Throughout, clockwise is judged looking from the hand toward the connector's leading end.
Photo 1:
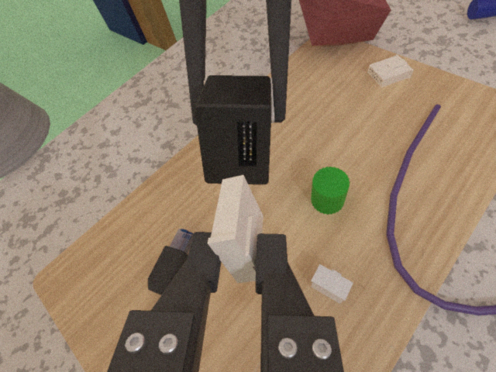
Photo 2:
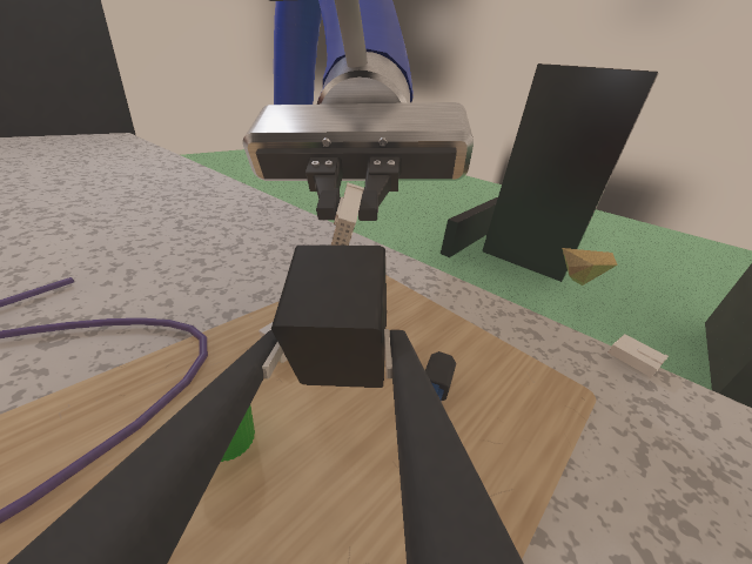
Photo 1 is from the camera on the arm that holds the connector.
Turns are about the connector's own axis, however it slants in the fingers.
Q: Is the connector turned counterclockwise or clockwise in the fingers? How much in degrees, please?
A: counterclockwise, 19 degrees
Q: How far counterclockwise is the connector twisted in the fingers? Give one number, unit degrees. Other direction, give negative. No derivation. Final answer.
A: 19
